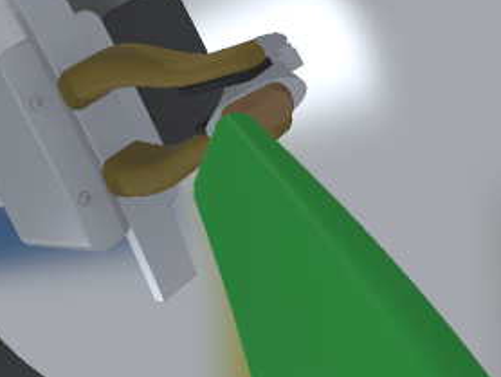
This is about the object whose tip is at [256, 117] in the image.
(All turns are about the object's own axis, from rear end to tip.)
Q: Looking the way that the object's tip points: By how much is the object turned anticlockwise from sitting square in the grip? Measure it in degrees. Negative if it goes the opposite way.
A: -4.2

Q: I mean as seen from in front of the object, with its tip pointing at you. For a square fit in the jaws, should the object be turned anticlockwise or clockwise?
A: clockwise
